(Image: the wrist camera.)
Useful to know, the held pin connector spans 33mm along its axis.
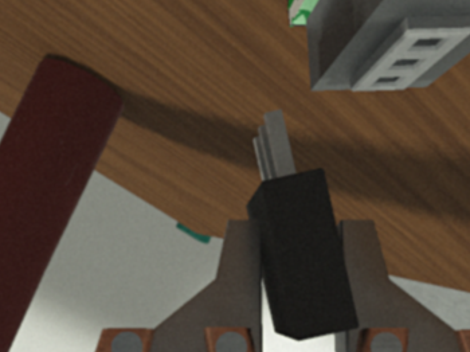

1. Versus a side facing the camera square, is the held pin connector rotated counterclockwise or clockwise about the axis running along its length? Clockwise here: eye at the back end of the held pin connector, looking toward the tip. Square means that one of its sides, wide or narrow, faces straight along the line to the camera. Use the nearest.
clockwise
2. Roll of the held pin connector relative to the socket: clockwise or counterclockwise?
counterclockwise
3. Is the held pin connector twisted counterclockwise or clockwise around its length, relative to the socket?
counterclockwise
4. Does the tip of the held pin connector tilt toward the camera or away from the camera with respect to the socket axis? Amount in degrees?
toward, 4 degrees
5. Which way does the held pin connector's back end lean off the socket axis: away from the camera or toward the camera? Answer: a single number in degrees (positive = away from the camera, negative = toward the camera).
4
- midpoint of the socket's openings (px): (406, 64)
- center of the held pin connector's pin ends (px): (266, 126)
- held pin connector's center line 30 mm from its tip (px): (308, 313)
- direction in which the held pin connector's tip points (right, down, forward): [-0.22, -0.98, 0.01]
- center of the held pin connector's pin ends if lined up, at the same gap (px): (410, 114)
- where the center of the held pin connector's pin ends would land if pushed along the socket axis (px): (263, 77)
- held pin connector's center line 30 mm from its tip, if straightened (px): (278, 318)
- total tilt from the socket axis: 9 degrees
